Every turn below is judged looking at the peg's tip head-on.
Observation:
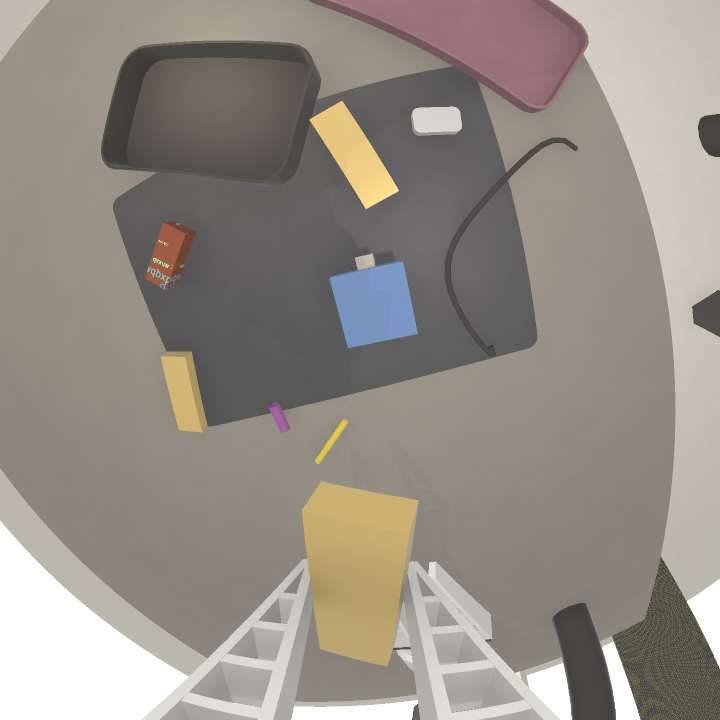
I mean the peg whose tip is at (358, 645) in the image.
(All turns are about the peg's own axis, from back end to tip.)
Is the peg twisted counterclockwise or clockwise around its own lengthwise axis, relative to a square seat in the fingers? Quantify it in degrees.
Counterclockwise, 16.1°
